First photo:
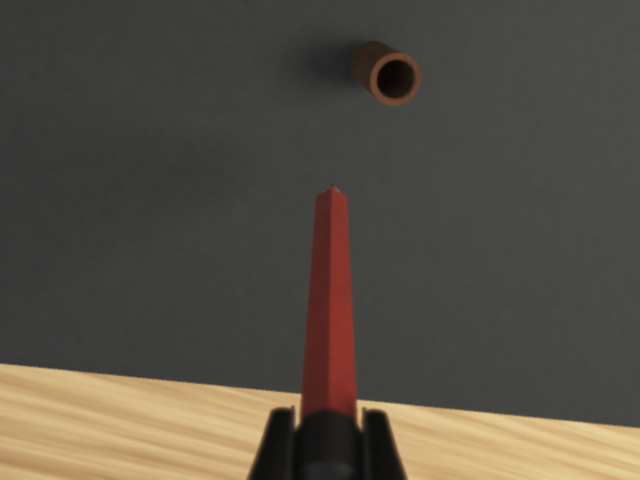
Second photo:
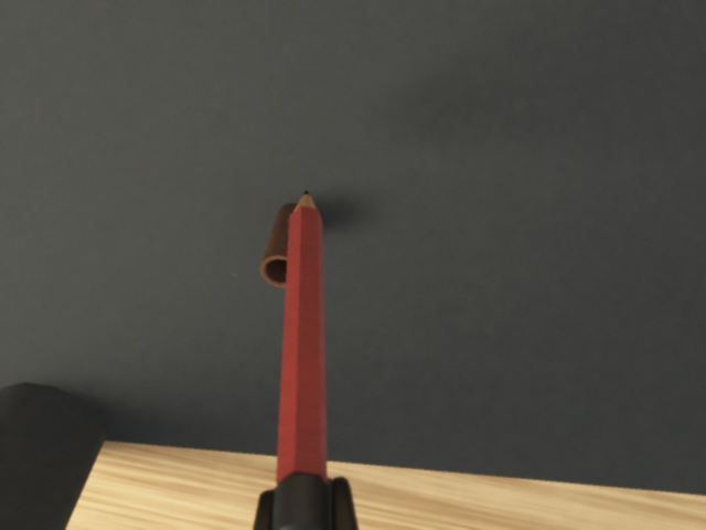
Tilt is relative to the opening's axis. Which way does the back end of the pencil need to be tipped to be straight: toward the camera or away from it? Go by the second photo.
The back end needs to be tipped away from the camera.
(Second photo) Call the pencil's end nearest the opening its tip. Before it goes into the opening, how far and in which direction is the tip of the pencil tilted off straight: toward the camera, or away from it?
6° away from the camera
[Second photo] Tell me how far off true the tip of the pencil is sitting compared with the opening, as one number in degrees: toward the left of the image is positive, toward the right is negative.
8°
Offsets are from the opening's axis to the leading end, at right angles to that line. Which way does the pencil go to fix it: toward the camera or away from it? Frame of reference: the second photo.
Away from the camera, 38.5 mm.
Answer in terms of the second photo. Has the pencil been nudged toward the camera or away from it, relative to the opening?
Toward it
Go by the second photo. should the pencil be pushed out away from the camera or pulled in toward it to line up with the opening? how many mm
pushed out away from the camera, 38.5 mm
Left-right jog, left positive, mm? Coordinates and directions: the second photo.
0.9 mm
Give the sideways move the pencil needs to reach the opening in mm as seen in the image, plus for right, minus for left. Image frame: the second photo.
-0.9 mm
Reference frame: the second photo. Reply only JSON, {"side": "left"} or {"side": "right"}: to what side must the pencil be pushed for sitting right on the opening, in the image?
{"side": "left"}
